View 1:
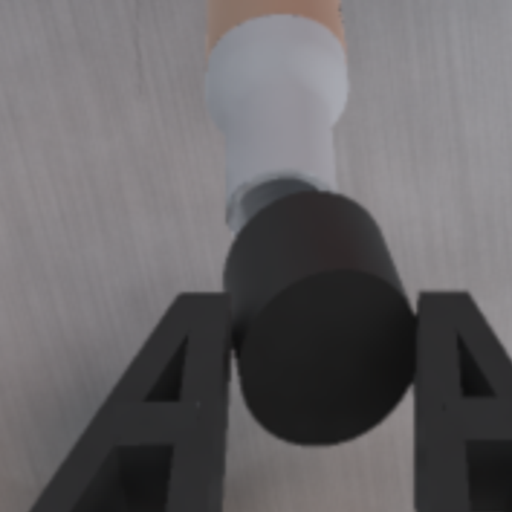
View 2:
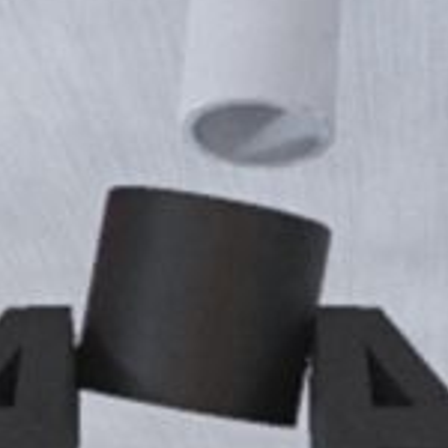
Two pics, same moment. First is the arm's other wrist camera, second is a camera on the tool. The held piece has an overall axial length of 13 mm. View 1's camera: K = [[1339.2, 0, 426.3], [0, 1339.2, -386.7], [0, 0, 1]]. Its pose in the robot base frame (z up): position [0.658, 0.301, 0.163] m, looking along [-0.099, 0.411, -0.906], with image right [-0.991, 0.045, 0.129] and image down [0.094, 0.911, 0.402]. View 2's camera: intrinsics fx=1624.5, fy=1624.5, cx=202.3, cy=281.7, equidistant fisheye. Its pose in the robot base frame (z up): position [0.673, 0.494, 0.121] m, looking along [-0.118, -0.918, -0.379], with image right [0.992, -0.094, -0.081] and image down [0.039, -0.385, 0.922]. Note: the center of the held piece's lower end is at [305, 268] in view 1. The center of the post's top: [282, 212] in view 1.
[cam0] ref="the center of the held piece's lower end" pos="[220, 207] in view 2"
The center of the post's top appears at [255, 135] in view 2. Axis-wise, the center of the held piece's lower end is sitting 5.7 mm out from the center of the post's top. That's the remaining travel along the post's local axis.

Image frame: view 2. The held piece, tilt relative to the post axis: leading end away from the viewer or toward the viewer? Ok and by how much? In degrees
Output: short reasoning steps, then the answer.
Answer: If it were straight, the held piece would be seen about 65° from end-on
It's seen about 85° from end-on
Its tail end leans 85 - 65 = 20° away from the viewer, so its leading end points toward the viewer
=> 20 degrees toward
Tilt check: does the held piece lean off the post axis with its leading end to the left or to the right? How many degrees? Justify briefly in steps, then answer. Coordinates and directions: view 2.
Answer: Leading end at [220, 207]
10 mm back along its center line: [191, 363]
If it were straight, that would be at [208, 356]
The difference has a component of 16.5 px to the left
At about 16.14 px/mm, that's 16.5 / 16.14 = 1.0 mm
Its tail end leans asin(1.0 / 10) = 6° that way, so its leading end points to the right
=> 6 degrees right
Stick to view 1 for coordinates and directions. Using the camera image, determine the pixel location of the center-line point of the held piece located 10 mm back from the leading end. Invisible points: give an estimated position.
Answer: [324, 336]
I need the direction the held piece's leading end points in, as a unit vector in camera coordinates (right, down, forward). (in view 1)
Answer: [-0.24, -0.08, 0.97]
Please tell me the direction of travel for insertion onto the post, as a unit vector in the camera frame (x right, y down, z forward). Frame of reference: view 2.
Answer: [0.08, -0.92, 0.38]
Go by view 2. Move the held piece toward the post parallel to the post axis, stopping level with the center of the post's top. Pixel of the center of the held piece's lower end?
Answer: [227, 128]
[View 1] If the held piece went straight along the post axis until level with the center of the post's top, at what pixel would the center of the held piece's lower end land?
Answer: [302, 216]
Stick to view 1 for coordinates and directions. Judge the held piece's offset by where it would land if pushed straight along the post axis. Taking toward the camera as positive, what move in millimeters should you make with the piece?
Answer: 0.7 mm
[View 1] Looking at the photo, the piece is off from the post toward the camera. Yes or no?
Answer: No
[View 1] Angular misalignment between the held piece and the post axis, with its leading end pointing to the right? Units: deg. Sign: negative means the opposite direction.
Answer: -7
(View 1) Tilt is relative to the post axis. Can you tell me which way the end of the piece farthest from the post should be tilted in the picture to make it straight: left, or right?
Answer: Left
